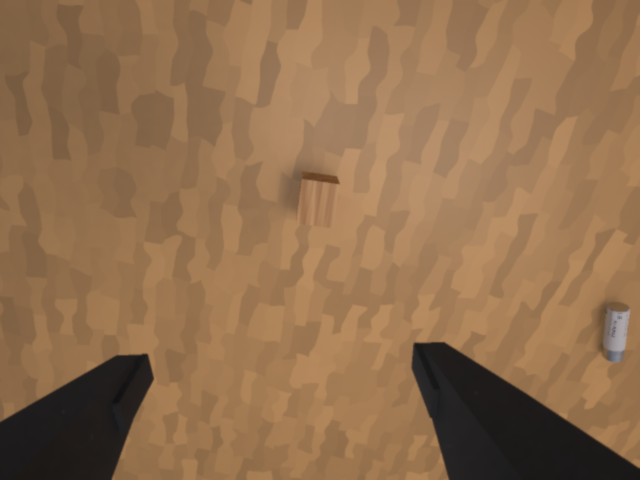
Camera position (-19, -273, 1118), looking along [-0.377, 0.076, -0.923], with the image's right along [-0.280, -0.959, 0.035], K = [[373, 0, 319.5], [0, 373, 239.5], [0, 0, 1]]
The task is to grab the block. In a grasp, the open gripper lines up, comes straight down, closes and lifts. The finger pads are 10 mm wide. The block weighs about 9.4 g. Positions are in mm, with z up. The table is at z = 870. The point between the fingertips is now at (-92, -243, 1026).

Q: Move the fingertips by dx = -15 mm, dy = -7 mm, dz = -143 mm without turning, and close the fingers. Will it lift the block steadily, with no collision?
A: No.

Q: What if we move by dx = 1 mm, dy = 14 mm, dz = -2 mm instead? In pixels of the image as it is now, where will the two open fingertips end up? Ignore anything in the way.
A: (110, 370) and (365, 360)

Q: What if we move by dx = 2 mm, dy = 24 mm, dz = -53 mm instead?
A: (145, 291) and (327, 284)
